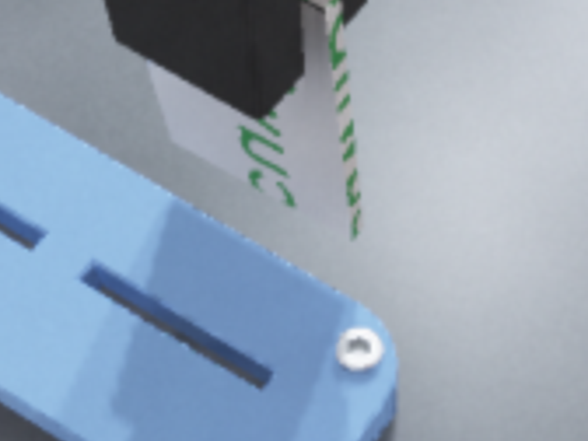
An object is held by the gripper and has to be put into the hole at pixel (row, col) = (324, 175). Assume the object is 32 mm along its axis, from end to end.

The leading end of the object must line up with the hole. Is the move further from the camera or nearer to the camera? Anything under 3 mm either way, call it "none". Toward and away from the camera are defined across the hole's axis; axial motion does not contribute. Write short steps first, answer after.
Bottom at [266, 184], hole at [175, 324]
Gap along the axis ≈ 4.8 mm
Pushed straight in, it lands at [271, 212]
Its miss has a component of 91.0 px further from the camera
Scale that way ≈ 7.72 px/mm
Offset = 91.0 / 7.72 = 11.8 mm
=> Nearer

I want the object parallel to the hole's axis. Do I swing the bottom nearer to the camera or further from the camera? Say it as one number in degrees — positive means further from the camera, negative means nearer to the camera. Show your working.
If it were straight, the object would be seen about 38° from end-on
It's seen about 37° from end-on
Its top leans 38 - 37 = 1° nearer to the camera, so its bottom points further from the camera
=> -1

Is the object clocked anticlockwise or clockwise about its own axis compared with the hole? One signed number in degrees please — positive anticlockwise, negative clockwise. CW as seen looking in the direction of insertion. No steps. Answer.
1

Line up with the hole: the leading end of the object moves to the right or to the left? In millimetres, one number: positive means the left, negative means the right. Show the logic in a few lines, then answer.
Bottom at [266, 184], hole at [175, 324]
Gap along the axis ≈ 4.8 mm
Pushed straight in, it lands at [271, 212]
Its miss has a component of 118.6 px to the right
Scale that way ≈ 9.04 px/mm
Offset = 118.6 / 9.04 = 13.1 mm
=> 13.1

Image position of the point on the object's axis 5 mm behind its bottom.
[259, 154]

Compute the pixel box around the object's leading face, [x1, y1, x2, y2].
[172, 128, 363, 242]

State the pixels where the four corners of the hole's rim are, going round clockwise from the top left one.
[93, 261], [274, 370], [260, 388], [78, 278]

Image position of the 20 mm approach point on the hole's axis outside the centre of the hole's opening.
[137, 207]

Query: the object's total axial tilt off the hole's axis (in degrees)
2 degrees
